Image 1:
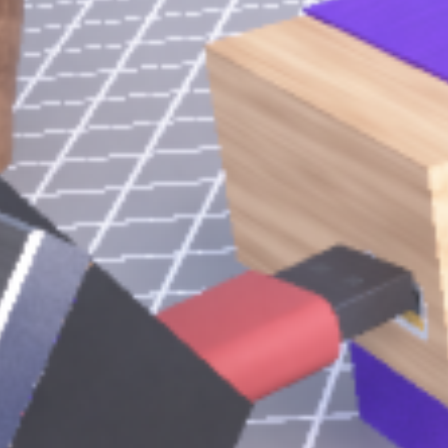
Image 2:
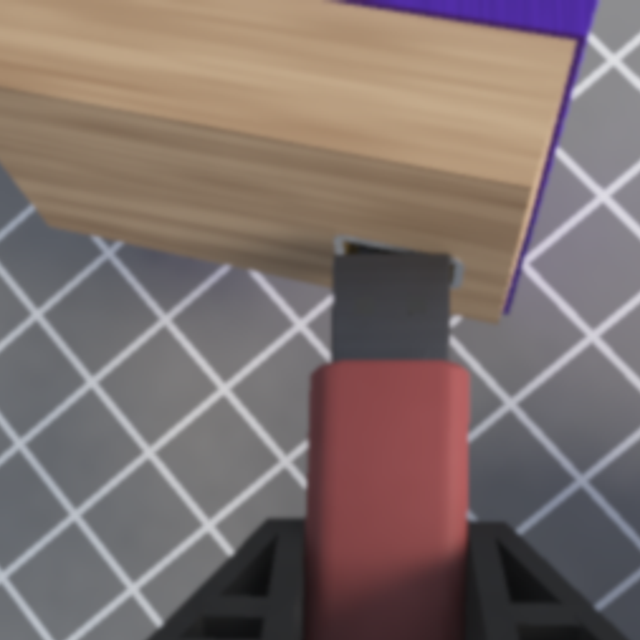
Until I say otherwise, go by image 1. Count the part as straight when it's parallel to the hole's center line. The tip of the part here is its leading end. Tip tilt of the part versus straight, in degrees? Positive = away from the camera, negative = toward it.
+13°
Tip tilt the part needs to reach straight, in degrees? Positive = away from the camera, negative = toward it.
-13°
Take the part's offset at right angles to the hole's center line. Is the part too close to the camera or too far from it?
Too close
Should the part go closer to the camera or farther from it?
Farther
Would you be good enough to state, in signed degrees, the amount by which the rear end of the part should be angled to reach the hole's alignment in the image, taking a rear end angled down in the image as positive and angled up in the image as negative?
-7°
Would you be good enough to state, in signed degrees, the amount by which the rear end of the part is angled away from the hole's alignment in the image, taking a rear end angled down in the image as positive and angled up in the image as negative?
+7°
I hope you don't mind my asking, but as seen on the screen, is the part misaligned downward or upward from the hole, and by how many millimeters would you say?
Upward, 3 mm
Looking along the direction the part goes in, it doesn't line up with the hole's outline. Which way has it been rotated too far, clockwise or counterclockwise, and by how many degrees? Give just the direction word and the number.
clockwise 4
